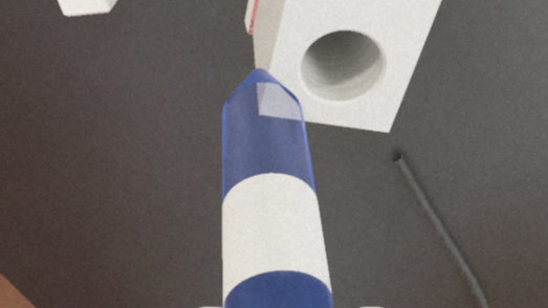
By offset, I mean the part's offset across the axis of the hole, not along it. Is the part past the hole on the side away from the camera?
No
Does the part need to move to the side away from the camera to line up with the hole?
Yes
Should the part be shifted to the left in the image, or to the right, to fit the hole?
It should be shifted to the right.
